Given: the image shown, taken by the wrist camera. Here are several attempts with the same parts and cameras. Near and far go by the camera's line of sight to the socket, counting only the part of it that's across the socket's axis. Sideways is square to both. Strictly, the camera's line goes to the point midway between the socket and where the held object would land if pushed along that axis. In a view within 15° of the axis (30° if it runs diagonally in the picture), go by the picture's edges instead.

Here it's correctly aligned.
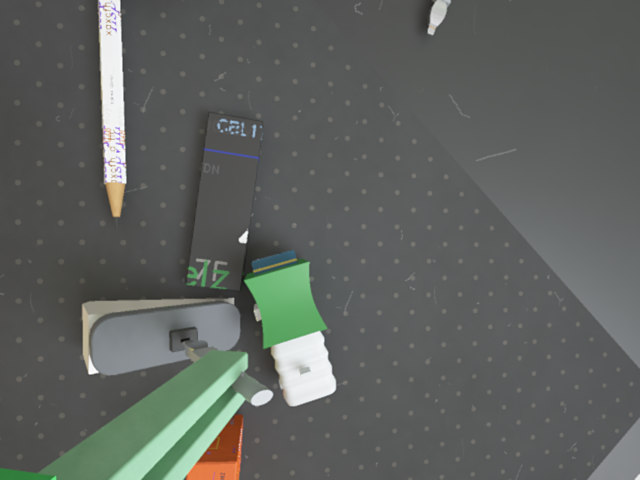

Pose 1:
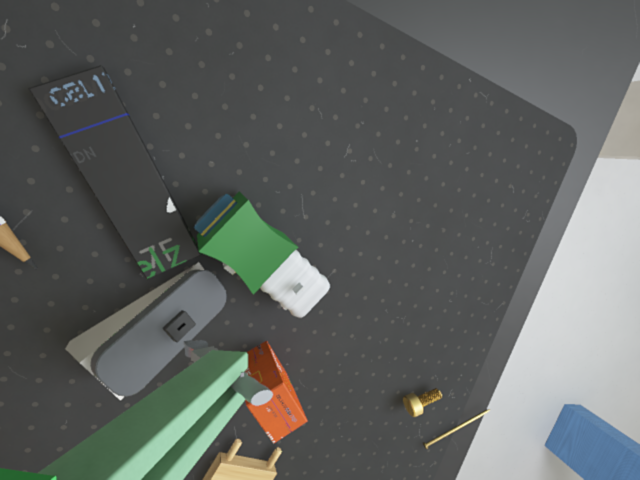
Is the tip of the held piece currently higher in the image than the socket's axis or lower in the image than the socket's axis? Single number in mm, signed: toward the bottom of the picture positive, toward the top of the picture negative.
5.2

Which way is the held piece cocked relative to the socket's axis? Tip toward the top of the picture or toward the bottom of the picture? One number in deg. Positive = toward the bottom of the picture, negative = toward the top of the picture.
-5.6
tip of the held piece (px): x=186, y=341
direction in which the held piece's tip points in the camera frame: [-0.61, -0.01, 0.79]

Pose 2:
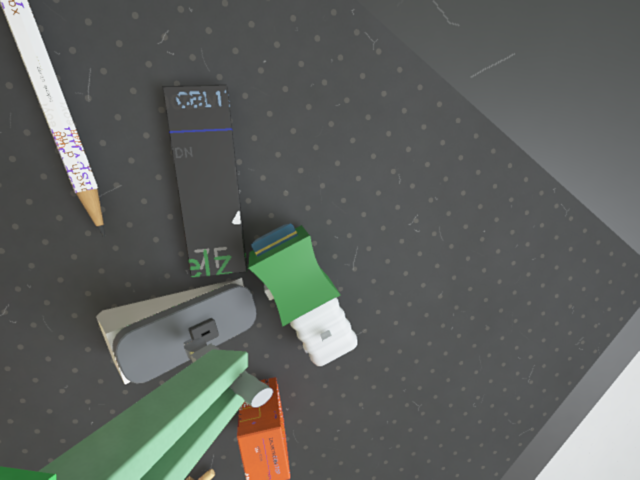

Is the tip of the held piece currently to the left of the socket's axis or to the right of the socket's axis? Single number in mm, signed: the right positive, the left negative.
-8.8

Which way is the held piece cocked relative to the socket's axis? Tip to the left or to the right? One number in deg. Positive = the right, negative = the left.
0.9
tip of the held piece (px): x=186, y=341
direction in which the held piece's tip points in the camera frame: [-0.61, -0.01, 0.79]

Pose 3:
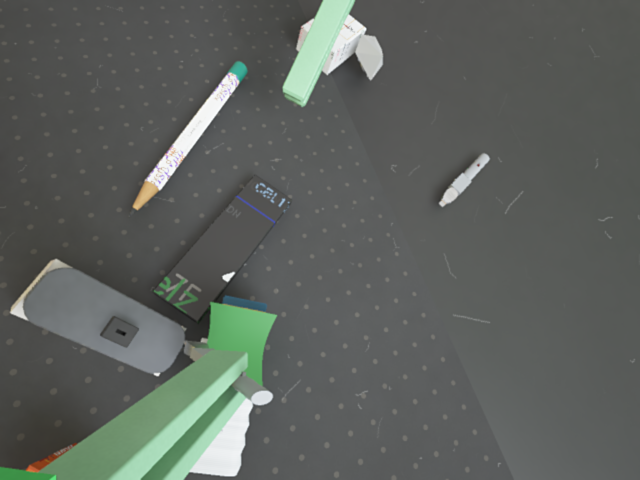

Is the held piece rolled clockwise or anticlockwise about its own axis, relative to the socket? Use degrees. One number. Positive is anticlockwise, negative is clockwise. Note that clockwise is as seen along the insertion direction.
21.9

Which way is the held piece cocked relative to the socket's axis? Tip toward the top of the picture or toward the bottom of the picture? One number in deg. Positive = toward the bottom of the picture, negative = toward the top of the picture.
-5.4
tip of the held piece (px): x=186, y=341
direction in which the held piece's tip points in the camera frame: [-0.61, -0.01, 0.79]

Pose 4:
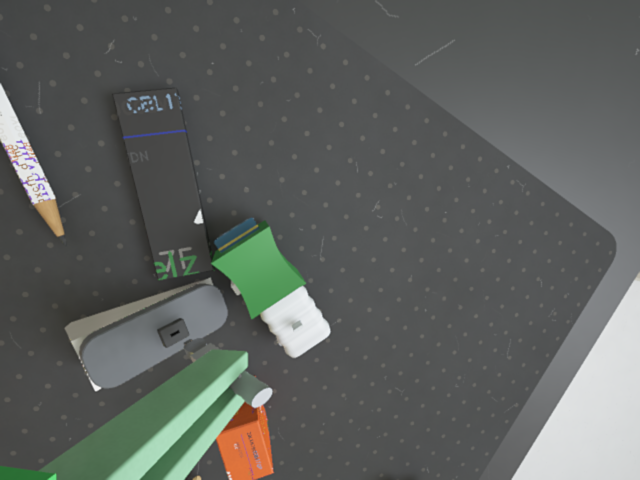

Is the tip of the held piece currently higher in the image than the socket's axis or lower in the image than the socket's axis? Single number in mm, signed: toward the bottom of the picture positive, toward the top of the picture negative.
0.4

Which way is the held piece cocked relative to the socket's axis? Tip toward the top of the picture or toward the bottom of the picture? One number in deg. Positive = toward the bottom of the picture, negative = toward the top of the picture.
-2.3
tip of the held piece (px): x=186, y=341
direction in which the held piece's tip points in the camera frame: [-0.61, -0.01, 0.79]

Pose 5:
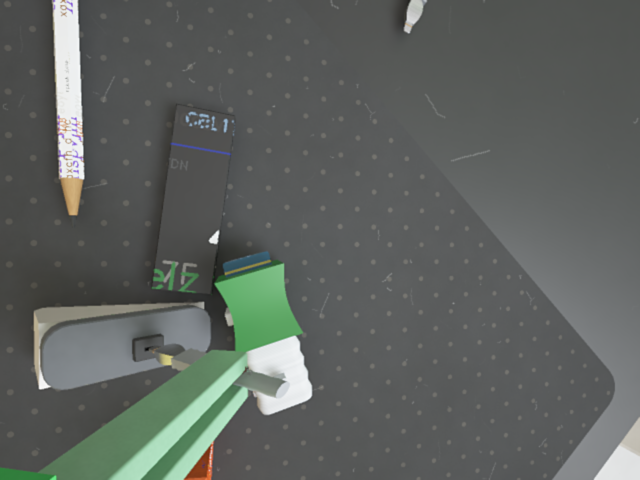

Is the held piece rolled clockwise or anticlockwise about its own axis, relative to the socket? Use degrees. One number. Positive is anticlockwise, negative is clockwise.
9.0

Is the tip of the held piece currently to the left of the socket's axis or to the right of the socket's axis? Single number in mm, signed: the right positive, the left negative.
-0.2

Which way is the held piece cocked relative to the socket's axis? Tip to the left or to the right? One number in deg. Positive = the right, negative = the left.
-16.0
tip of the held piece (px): x=151, y=348
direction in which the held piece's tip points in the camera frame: [-0.85, -0.03, 0.53]

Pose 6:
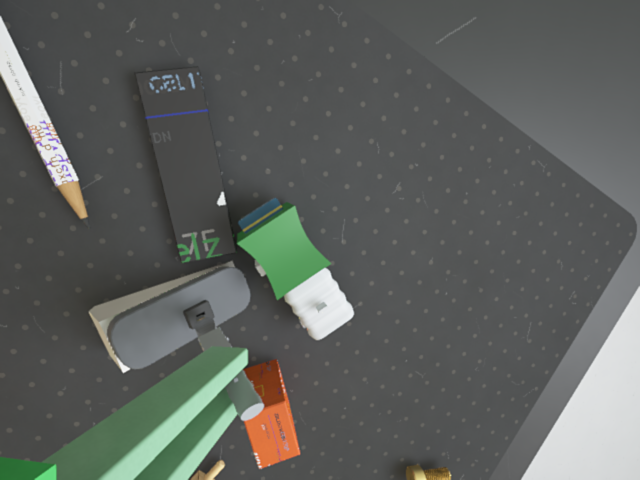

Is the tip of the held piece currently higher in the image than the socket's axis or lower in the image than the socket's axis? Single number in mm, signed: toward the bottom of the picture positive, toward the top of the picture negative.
1.0

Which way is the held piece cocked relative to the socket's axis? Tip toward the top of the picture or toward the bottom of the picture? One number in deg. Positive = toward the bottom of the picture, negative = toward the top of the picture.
-15.9
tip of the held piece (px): x=199, y=316
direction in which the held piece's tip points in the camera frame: [-0.50, -0.22, 0.84]

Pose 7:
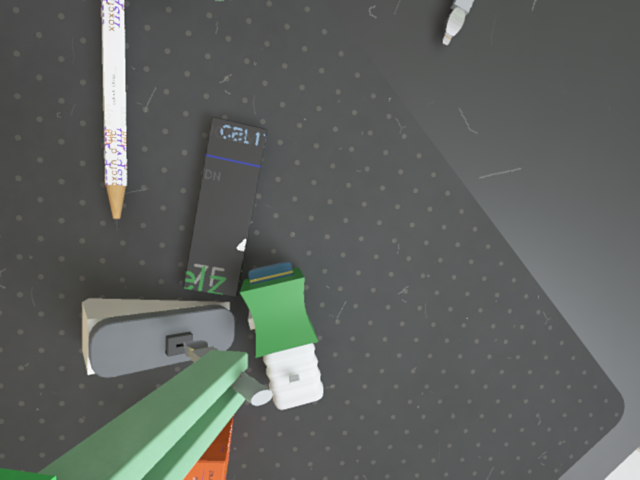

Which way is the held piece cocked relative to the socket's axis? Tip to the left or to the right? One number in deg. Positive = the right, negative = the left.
-0.5
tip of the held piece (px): x=186, y=341
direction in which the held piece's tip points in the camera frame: [-0.61, -0.01, 0.79]
